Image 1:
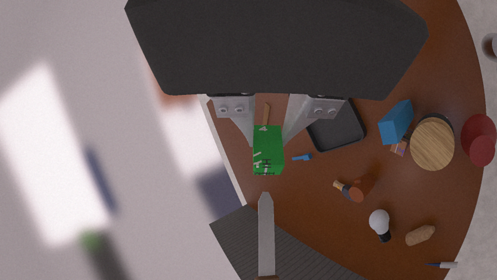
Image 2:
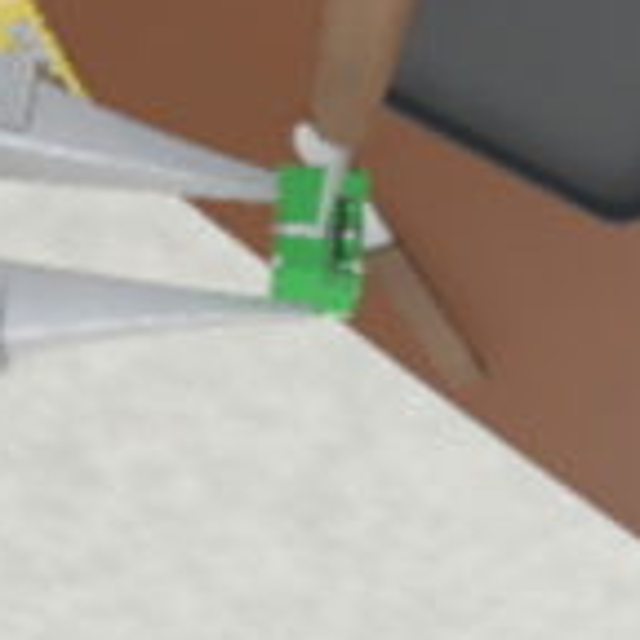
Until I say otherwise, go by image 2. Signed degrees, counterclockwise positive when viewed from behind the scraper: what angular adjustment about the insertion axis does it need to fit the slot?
+17
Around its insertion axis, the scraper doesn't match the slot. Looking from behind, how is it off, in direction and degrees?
Clockwise by 17°
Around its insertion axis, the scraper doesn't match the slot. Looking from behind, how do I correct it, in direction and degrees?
Counter-clockwise by 17°
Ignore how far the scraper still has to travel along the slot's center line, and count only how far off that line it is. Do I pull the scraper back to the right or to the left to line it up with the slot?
right
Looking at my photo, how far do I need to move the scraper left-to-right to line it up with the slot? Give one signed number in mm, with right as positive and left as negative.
+2.9 mm
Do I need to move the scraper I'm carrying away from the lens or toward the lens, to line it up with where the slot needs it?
I need to move it away from the lens.
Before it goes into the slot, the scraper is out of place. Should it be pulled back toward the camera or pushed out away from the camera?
Pushed out
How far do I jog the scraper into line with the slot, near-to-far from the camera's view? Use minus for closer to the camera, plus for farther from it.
+1.9 mm
